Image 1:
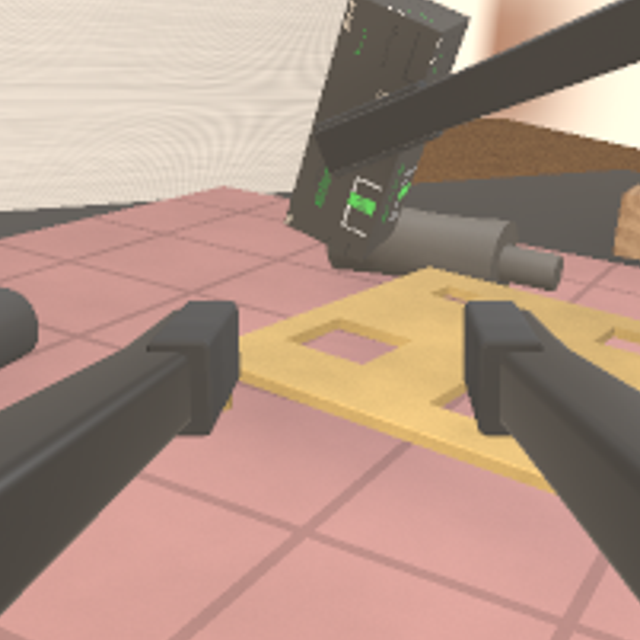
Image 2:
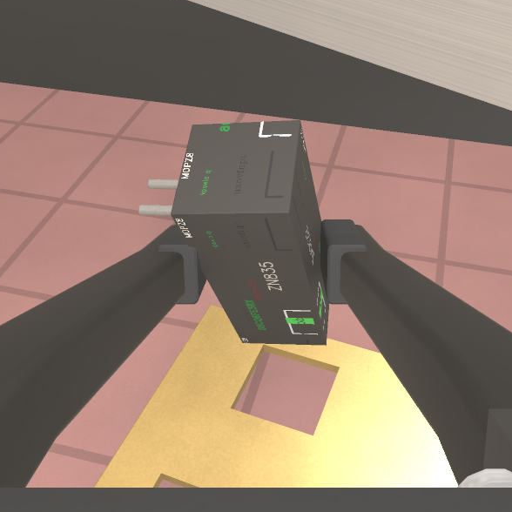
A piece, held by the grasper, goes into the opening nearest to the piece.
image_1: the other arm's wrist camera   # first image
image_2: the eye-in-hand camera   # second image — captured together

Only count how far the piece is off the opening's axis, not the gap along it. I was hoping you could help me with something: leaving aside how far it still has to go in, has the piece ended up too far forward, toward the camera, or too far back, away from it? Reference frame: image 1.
back
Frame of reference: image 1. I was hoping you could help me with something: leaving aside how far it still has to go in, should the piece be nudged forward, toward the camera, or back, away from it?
forward
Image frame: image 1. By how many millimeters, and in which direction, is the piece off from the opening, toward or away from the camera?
1.6 mm away from the camera
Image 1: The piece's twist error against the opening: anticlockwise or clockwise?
The twist error is anticlockwise.
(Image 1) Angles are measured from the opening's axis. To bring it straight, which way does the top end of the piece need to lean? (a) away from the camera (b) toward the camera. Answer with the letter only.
a
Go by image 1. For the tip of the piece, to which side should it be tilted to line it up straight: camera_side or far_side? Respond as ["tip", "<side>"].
["tip", "camera_side"]
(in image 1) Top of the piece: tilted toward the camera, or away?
Toward
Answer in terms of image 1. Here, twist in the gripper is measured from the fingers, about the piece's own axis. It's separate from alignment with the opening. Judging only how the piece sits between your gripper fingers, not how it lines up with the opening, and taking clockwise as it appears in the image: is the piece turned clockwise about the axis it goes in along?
Yes
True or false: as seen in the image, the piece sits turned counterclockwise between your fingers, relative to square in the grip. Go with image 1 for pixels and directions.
False
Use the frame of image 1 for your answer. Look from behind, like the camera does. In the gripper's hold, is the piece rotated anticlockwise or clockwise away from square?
It's rotated clockwise by 6.0 degrees.
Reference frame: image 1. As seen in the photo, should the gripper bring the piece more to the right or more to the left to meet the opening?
It should bring it more to the right.
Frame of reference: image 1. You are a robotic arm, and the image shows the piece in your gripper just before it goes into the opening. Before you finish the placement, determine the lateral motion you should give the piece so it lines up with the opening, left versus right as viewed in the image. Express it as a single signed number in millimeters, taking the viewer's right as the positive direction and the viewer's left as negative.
+5.0 mm
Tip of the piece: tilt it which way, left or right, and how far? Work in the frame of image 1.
12.8° to the right
